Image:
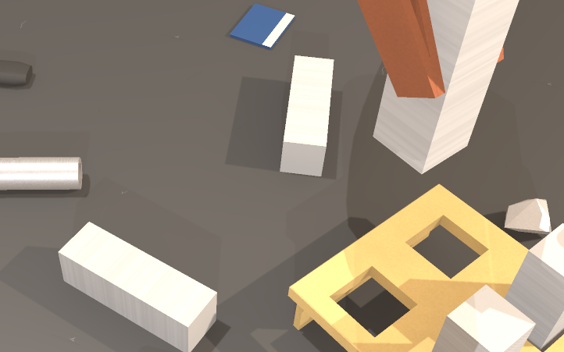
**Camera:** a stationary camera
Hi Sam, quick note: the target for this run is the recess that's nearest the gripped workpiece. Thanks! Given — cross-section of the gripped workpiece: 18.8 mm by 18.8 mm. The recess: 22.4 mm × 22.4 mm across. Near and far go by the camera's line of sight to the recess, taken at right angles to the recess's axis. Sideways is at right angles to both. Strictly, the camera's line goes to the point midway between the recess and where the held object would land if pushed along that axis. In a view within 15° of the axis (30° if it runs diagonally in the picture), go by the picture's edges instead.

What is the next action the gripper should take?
It's lined up and straight, so guide it straight in.
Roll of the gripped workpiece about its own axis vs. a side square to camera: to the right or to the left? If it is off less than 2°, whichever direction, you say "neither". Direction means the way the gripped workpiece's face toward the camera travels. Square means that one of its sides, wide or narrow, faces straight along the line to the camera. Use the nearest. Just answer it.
left
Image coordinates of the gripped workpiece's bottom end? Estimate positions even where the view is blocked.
(419, 141)
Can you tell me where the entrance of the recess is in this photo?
(373, 300)
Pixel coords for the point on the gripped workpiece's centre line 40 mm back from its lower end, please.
(454, 23)
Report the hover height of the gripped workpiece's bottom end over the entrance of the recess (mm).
79 mm
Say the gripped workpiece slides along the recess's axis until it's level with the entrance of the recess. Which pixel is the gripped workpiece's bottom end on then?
(373, 300)
